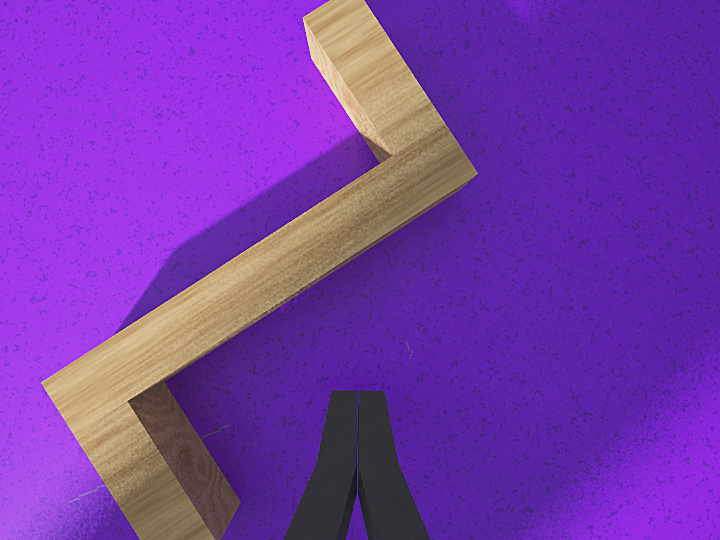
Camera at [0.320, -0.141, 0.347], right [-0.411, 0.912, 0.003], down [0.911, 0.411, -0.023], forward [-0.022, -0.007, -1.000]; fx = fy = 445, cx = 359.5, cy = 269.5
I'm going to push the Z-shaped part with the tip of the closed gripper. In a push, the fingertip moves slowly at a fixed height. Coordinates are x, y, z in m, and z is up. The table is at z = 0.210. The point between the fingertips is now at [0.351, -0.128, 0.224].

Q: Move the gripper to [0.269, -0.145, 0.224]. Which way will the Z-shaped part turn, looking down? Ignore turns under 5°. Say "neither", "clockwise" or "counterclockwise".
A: counterclockwise

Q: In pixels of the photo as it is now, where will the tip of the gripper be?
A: [420, 110]

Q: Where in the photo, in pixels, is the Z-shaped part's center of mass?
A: [269, 277]

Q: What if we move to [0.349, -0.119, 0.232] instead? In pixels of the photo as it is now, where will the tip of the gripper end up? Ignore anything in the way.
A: [392, 419]

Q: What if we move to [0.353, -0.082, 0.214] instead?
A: [494, 466]

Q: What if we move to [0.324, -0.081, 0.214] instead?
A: [537, 377]
